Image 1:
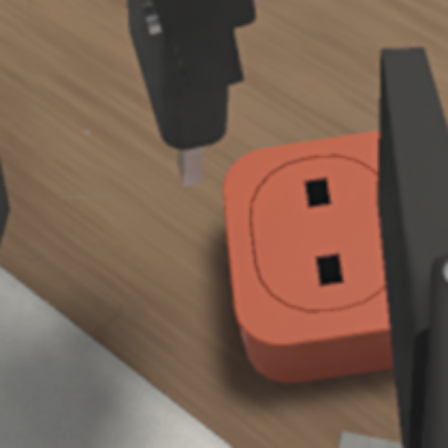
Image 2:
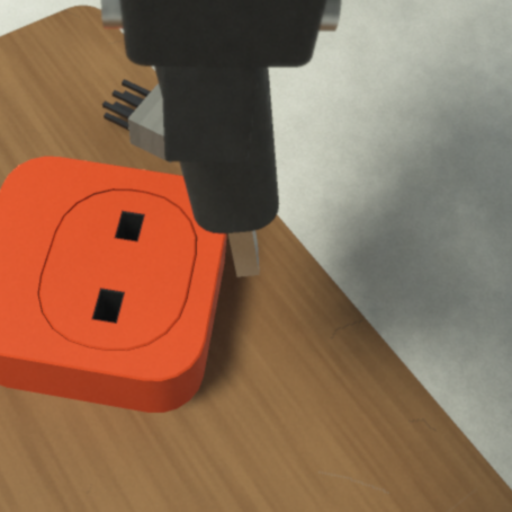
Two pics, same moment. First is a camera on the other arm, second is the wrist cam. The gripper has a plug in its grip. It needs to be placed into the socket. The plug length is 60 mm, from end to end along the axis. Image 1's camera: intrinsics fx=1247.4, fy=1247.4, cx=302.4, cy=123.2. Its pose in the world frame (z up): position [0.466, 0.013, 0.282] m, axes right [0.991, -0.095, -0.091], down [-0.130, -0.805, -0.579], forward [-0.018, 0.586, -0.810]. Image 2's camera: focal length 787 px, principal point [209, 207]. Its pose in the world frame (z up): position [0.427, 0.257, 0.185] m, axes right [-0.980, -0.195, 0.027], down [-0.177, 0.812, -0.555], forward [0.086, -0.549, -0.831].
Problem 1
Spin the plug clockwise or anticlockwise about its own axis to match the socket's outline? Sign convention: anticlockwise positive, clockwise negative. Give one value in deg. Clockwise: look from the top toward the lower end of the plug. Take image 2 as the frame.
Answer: -10
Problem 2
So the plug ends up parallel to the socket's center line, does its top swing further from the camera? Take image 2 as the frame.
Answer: no
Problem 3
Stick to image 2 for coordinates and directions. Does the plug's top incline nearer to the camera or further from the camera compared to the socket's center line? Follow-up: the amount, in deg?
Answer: further, 3°
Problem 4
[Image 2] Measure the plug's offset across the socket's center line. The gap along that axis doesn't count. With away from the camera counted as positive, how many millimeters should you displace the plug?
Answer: 12 mm
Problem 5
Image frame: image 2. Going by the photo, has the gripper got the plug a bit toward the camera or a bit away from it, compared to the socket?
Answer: A bit toward the camera, 12 mm.
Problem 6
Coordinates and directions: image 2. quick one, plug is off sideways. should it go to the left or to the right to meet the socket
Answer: to the left
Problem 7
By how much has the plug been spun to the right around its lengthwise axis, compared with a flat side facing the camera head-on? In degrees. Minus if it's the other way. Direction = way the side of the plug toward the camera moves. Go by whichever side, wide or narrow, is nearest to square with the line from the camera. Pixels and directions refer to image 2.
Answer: -6
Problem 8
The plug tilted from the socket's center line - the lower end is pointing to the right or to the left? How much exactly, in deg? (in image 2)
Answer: right, 9°
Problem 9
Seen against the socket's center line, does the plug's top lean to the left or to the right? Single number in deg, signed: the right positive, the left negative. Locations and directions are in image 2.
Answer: -9
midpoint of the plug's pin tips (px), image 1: [176, 133]
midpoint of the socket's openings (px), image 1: [323, 230]
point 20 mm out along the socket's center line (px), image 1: [316, 185]
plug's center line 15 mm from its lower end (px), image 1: [176, 92]
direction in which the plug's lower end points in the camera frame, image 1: [-0.08, 0.58, 0.81]
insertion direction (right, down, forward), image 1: [0.09, 0.58, 0.81]
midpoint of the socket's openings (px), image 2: [119, 264]
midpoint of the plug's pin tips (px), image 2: [245, 213]
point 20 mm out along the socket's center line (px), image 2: [113, 218]
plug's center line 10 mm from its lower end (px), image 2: [240, 180]
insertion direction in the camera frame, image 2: [-0.03, 0.56, 0.83]
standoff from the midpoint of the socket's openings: 40 mm
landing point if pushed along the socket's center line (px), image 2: [234, 308]
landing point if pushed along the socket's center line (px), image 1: [204, 226]
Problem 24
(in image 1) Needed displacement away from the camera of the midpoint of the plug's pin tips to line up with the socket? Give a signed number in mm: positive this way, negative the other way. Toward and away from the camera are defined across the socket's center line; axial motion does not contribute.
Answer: -9
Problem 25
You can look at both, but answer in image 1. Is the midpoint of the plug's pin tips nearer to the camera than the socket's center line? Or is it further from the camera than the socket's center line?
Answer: further
